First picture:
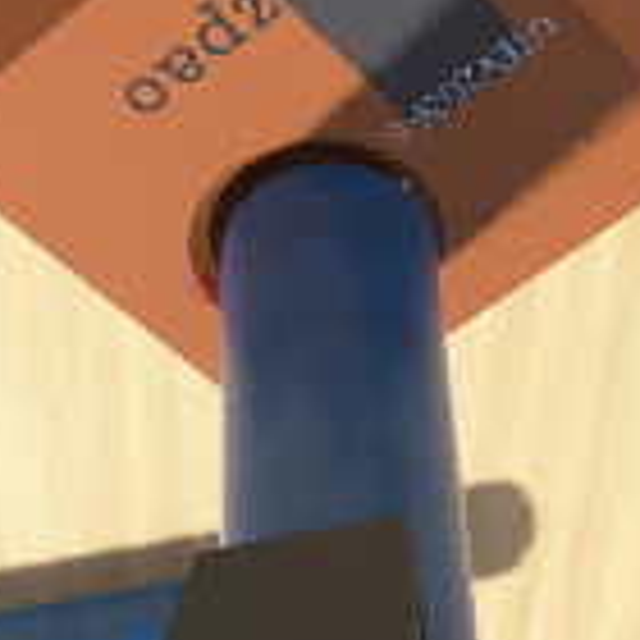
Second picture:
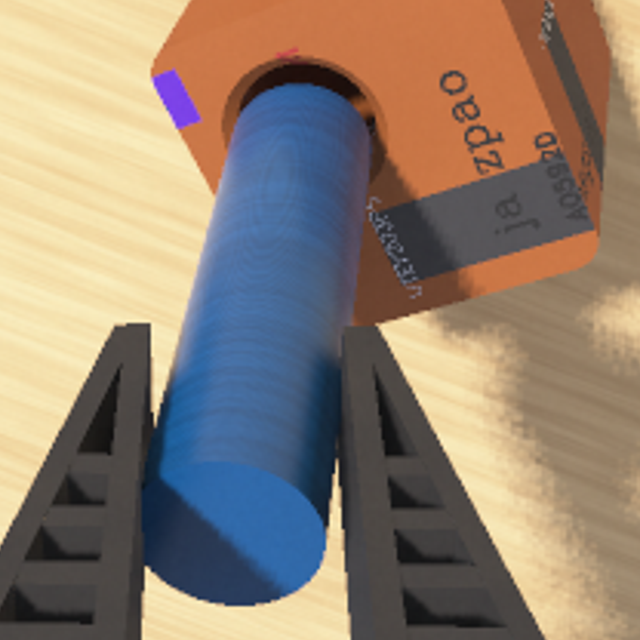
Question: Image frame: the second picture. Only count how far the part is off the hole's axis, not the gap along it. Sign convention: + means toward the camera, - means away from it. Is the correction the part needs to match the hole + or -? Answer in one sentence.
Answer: The correction is +.
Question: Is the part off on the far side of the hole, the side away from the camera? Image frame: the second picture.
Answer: Yes
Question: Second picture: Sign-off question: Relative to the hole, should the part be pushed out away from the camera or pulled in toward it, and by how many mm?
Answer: In toward the camera, 1 mm
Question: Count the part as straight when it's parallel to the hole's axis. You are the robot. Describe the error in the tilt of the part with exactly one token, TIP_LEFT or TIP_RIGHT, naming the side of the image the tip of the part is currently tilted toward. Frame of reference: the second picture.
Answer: TIP_LEFT
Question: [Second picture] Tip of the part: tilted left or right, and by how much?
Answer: Left by 5°
